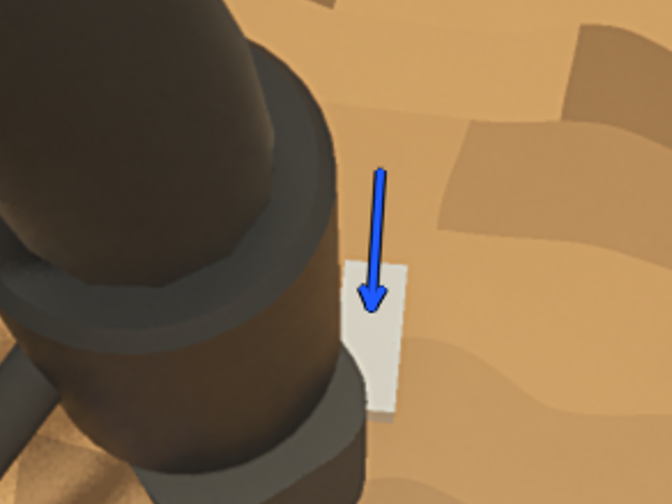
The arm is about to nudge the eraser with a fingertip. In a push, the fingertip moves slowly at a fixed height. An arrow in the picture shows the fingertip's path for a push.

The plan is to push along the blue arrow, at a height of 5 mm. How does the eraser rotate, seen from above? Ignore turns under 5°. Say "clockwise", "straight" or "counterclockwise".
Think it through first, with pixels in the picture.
The push goes from (380, 172) to (371, 307).
In the picture, it goes mostly down.
The center of mass is at (369, 340).
The push's line passes through the center of mass.
Pushing down, through the center of mass, slides it with almost no turn.
Answer: straight
